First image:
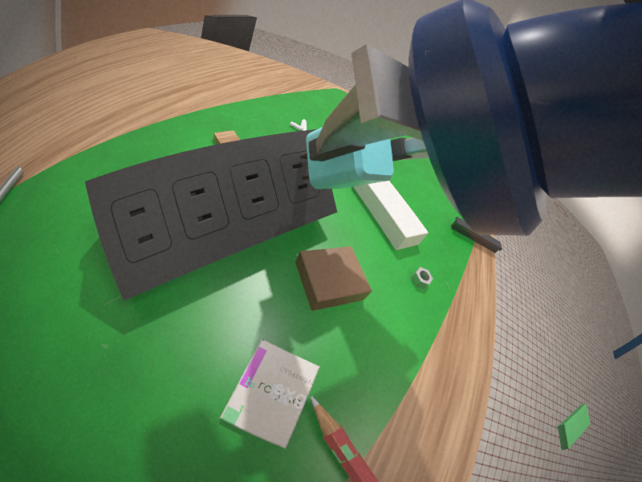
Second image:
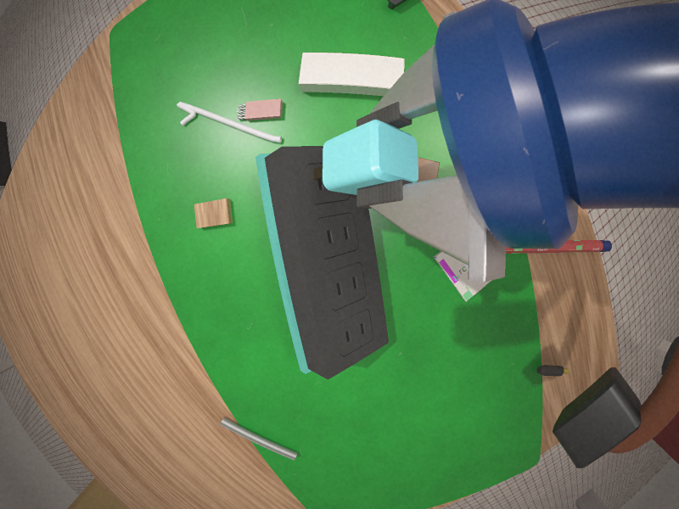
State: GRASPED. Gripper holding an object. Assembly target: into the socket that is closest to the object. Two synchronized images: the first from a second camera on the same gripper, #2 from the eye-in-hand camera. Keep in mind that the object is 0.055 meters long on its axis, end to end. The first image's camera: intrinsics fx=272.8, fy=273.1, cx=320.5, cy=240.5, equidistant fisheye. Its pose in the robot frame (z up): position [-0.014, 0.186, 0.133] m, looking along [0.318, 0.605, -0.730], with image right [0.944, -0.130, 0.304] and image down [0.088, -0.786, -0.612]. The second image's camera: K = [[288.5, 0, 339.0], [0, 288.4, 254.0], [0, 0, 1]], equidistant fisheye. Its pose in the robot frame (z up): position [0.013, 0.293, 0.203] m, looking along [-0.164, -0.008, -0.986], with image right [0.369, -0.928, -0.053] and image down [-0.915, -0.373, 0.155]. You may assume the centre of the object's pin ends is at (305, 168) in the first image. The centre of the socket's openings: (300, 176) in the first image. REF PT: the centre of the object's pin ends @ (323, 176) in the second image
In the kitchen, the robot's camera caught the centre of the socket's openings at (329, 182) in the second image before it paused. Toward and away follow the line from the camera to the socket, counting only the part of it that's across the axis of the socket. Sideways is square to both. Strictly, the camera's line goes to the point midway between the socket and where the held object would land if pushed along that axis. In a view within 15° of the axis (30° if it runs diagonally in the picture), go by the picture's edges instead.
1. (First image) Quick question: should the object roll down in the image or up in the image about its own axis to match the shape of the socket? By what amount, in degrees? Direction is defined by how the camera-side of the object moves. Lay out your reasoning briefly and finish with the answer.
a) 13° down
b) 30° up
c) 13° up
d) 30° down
Across its leading end, its midline runs from (304, 156) to (306, 179)
Matched to the socket, that would run from (302, 156) to (308, 179)
So it's rolled about 13° up in the image
Final answer: a
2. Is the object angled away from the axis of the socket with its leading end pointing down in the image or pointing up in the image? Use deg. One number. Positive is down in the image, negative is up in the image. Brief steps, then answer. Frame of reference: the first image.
Leading end at (305, 168)
50 mm back along its center line: (368, 148)
If it were straight, that would be at (370, 151)
The difference has a component of 3.3 px up in the image
At about 2.16 px/mm, that's 3.3 / 2.16 = 1.5 mm
Its rear end leans asin(1.5 / 50) = 2° that way, so its leading end points down in the image
Final answer: 2
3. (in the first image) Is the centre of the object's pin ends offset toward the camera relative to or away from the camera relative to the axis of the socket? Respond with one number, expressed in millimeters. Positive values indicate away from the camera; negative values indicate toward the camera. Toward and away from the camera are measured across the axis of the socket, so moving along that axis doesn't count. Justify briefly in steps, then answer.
The first image: leading end at (305, 168), socket at (300, 176)
The second image: leading end at (323, 176), socket at (329, 182)
Let g be the gap along the axis, d the offset away from the first image's camera, and s the offset downward in the first image
s ≈ -4.2 mm
In the first image it looks 3.8 mm out along the axis: 0.6 g + 0.8 d + 0.02 s = 3.8
In the second image it looks -4.3 mm across the axis (down is positive): -0.99 d + 0.16 s = -4.3
Solving: g = 1.6 mm, d = 3.7 mm
Final answer: 3.7
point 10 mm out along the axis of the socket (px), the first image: (310, 173)
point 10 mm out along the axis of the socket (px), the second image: (340, 179)
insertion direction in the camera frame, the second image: [-0.64, 0.00, 0.77]
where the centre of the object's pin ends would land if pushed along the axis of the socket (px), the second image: (322, 176)
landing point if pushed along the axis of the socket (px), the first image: (303, 168)
